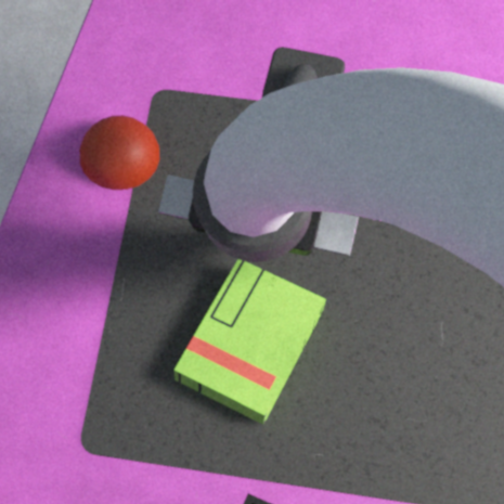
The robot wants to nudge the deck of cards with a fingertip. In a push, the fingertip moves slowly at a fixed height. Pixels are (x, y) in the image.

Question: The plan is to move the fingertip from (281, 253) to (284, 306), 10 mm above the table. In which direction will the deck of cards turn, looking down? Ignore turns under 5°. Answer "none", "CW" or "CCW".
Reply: CW
